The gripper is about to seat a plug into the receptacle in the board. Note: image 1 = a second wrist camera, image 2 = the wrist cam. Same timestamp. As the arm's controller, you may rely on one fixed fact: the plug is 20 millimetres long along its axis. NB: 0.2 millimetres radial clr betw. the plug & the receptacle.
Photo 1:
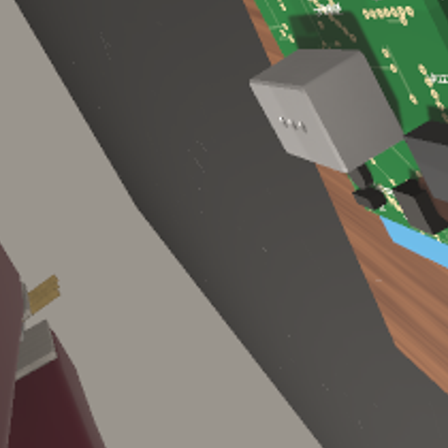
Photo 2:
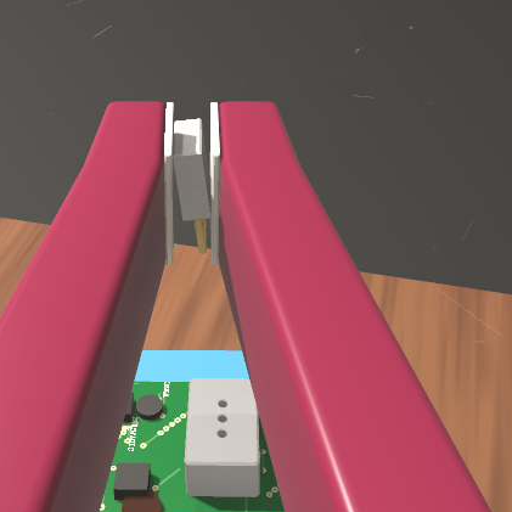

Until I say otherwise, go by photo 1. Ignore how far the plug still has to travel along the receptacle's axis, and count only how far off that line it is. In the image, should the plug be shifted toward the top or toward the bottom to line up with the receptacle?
Toward the top

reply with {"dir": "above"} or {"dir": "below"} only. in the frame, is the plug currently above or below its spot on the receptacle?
{"dir": "below"}

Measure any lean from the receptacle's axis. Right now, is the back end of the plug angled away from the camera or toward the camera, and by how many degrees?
Away from the camera, 4 degrees

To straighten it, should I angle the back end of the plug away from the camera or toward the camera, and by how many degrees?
Toward the camera, 4 degrees

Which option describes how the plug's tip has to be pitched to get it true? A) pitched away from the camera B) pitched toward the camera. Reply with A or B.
A

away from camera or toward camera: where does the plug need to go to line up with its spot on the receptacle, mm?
toward camera, 2.3 mm

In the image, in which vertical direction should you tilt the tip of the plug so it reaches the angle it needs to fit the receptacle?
Down
